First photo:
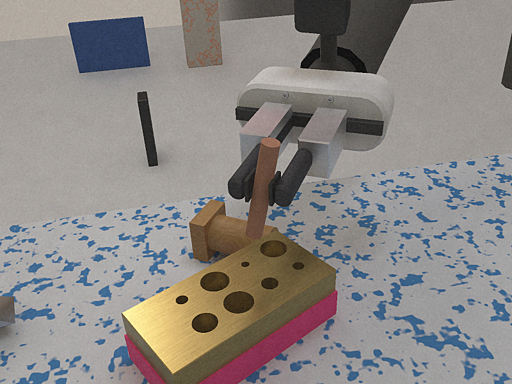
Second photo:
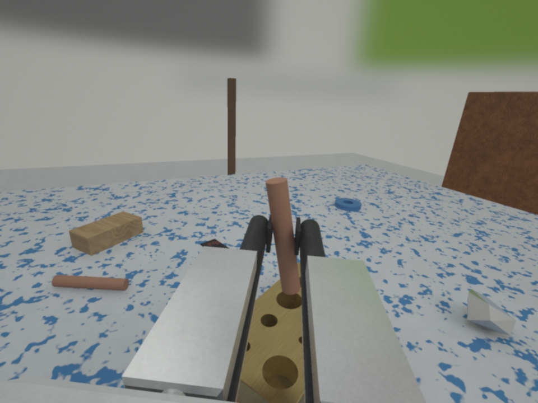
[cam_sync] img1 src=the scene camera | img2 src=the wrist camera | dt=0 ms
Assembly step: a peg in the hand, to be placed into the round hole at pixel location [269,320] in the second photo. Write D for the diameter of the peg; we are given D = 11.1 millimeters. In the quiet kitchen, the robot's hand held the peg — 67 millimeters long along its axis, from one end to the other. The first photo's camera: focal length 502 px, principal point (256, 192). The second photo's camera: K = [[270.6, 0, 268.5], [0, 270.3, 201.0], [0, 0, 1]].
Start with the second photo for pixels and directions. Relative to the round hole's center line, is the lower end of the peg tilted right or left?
right
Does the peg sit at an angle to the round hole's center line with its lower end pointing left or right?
right
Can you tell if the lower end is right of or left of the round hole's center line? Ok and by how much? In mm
right, 12.1 mm
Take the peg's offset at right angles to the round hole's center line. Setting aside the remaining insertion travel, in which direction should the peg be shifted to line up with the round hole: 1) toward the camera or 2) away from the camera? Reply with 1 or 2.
2
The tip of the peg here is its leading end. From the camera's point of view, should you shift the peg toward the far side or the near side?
The far side
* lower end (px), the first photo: (254, 233)
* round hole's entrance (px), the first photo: (269, 283)
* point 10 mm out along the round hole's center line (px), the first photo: (269, 271)
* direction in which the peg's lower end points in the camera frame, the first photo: [-0.14, 0.81, 0.57]
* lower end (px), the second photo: (291, 288)
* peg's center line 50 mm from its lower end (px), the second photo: (280, 210)
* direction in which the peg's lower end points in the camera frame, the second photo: [0.14, 0.93, 0.34]
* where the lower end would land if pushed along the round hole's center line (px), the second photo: (287, 330)
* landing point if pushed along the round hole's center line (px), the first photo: (256, 272)
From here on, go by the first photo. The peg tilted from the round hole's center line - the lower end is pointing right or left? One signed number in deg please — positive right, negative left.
-10.4
